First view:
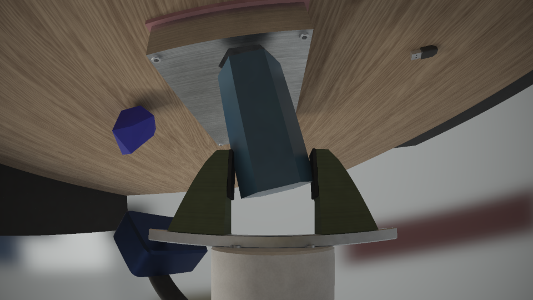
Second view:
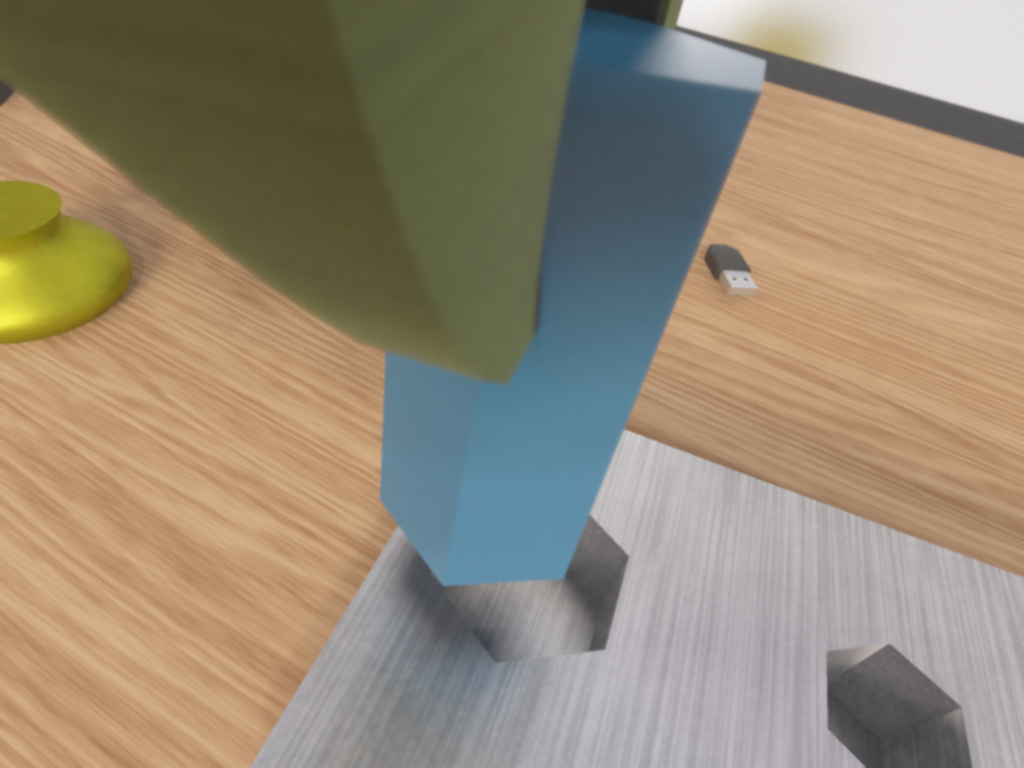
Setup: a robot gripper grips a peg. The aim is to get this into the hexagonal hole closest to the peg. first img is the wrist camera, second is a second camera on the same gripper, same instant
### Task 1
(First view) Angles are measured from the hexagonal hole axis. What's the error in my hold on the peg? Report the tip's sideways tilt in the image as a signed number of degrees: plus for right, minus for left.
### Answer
-6°
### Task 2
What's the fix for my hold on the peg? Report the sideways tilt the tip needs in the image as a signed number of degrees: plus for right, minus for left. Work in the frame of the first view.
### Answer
6°
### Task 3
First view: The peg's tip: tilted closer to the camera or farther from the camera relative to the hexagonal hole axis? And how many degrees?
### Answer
0°
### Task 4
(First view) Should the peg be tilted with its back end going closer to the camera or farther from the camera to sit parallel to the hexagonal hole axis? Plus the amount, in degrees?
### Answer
0°
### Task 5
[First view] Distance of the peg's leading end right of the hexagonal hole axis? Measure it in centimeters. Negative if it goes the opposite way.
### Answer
0.09
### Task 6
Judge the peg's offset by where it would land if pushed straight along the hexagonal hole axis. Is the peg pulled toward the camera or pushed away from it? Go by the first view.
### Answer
pulled
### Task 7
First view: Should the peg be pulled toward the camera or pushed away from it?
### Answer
pushed
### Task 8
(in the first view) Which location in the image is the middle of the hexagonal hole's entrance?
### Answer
(246, 62)
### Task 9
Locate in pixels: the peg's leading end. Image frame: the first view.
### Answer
(248, 69)
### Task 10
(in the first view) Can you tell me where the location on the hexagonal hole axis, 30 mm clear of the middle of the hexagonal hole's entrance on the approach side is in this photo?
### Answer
(250, 99)
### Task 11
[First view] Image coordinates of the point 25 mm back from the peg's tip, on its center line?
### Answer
(257, 103)
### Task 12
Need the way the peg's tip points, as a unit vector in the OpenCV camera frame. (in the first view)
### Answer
[-0.23, -0.94, 0.25]
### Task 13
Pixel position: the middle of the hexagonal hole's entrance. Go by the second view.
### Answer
(533, 564)
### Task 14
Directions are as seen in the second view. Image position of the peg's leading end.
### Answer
(490, 497)
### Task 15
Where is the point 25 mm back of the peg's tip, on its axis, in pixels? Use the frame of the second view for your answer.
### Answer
(513, 398)
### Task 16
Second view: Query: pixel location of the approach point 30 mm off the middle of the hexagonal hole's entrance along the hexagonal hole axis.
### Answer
(562, 477)
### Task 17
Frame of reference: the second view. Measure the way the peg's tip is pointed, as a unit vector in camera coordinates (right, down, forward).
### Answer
[-0.17, 0.76, 0.63]
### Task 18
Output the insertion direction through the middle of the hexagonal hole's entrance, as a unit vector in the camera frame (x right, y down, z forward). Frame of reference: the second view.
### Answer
[-0.13, 0.69, 0.71]
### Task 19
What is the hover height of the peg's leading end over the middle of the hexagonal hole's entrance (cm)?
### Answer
1.44
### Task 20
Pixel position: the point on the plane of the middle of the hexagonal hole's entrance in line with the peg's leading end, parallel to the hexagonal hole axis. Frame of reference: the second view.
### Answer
(483, 536)
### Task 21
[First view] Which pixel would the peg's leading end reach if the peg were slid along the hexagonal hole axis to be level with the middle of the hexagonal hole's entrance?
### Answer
(247, 51)
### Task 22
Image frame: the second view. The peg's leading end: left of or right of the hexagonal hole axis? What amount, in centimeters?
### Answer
1.13 cm left
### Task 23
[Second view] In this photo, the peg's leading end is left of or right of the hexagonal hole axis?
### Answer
left
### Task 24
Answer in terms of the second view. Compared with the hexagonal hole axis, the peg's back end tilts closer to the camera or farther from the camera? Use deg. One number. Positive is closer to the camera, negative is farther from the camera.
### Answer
-6
